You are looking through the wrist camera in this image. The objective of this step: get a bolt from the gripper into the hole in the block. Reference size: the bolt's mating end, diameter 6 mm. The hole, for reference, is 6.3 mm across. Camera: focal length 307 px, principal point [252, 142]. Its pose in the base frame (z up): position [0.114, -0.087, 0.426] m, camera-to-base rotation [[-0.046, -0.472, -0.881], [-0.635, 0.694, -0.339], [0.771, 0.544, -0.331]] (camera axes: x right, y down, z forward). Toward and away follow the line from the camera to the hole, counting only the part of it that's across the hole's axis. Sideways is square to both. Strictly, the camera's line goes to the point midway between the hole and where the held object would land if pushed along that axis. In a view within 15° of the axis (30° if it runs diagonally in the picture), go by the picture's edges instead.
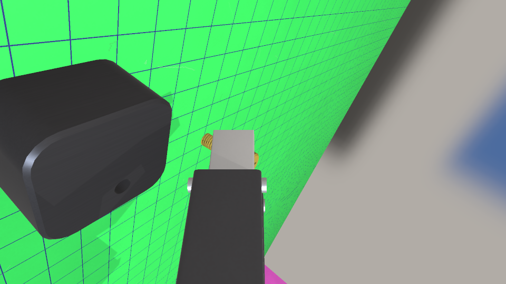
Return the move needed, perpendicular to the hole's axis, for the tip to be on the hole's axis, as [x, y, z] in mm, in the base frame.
[15.8, 35.8, 0.0]

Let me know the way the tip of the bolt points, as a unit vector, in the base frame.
[-0.03, 0.09, -1.00]

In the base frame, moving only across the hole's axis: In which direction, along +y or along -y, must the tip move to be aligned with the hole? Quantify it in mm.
35.8 mm +y

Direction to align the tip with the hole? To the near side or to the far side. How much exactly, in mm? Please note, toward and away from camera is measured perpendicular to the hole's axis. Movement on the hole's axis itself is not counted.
20.5 mm to the near side

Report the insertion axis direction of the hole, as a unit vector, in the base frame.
[0.00, 0.00, -1.00]
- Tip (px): [205, 138]
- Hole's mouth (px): [122, 186]
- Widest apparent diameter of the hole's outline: 20 px
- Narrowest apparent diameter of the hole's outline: 10 px
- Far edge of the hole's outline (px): [127, 188]
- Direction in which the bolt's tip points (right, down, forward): [-0.83, -0.46, 0.33]
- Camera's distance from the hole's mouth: 11.6 cm
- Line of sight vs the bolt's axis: 63°
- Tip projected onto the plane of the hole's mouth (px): [202, 137]
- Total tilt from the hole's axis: 6°
